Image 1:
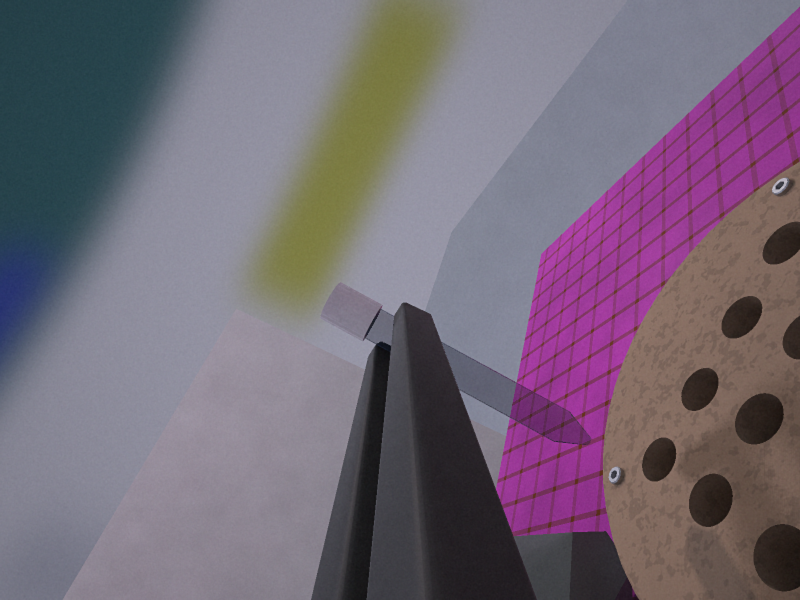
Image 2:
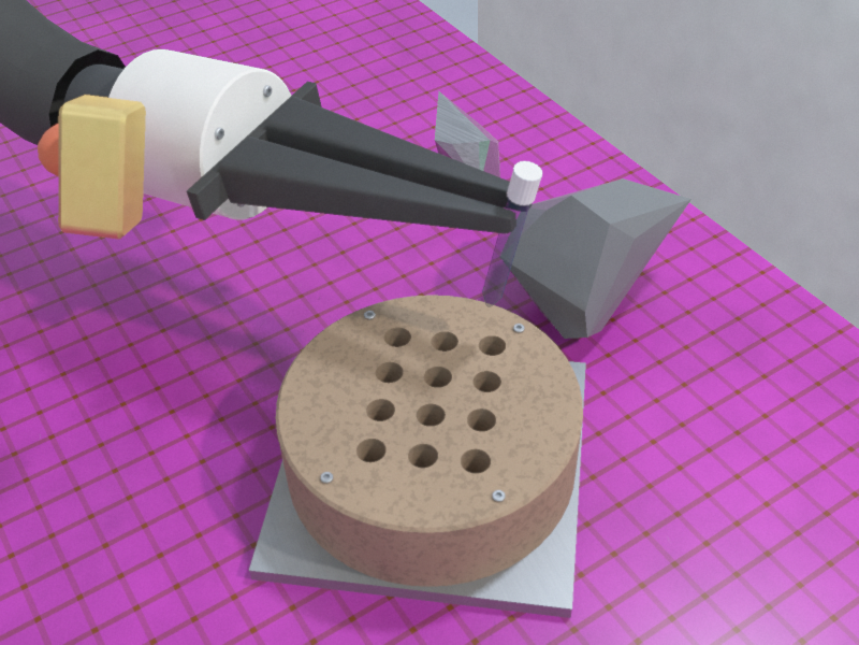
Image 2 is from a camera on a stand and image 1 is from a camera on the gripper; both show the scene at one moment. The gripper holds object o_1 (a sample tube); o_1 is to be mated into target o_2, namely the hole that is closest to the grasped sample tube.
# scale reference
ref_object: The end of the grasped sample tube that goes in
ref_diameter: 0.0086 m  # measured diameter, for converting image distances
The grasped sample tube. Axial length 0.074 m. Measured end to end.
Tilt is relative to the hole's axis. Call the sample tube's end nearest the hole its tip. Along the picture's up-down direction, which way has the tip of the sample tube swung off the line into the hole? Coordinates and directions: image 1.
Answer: Downward
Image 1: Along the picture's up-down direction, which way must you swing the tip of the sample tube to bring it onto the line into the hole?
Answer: Upward
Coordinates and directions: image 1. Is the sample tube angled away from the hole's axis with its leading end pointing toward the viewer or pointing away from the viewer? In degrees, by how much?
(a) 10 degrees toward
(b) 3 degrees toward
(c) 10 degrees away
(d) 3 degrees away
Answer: a
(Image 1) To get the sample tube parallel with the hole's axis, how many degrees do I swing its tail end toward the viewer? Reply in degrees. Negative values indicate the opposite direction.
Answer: 10
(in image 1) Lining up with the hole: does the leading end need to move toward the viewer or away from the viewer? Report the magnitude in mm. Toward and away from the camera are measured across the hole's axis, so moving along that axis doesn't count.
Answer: away, 1.6 mm
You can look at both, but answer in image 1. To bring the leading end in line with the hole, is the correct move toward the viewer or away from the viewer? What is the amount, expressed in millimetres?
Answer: away, 1.6 mm
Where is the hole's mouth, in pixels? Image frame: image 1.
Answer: [658, 459]
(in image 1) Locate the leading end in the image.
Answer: [588, 441]
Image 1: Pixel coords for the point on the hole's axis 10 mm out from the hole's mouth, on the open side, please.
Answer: [626, 443]
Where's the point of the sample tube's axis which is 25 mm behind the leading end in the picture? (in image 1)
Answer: [500, 393]
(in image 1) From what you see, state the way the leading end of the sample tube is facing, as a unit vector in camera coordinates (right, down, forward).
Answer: [0.88, 0.48, -0.04]
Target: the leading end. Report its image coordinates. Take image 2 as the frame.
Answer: [488, 305]
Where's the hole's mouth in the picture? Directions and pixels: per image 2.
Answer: [492, 345]
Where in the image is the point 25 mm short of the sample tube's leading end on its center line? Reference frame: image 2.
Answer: [500, 264]
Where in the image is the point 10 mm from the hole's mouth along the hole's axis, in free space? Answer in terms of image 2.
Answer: [492, 329]
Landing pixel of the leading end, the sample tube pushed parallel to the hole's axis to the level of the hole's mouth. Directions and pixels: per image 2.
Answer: [487, 339]
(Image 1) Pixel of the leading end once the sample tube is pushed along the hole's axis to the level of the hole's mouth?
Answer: [656, 474]
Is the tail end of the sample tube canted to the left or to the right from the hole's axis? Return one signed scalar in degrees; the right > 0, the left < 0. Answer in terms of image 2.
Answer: 10
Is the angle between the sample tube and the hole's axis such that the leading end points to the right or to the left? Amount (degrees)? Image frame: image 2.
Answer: left, 10 degrees
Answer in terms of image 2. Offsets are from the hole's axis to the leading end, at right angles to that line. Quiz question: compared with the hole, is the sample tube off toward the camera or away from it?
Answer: Away from it
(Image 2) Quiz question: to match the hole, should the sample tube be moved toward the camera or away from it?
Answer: Toward it
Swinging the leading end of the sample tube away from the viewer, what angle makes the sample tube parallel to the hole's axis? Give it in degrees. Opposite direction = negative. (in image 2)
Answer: -2
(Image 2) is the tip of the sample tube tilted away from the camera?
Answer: yes
